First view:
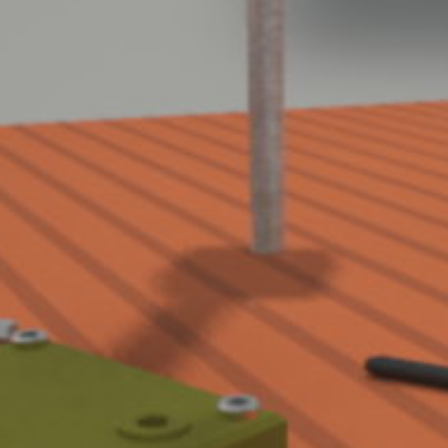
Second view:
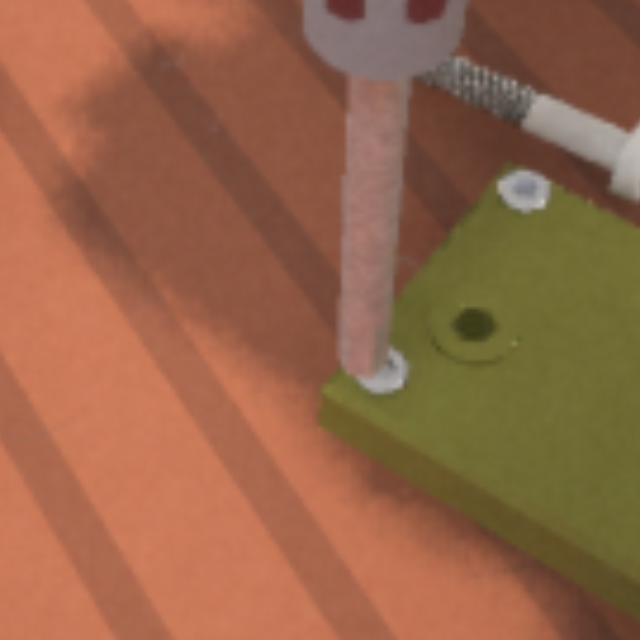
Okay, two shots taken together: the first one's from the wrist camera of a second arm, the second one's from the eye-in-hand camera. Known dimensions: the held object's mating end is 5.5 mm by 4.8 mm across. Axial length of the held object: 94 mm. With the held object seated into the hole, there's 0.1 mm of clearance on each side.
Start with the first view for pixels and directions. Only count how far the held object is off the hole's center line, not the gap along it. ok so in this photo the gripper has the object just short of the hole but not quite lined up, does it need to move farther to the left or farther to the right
farther to the left
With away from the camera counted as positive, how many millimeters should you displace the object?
-17 mm
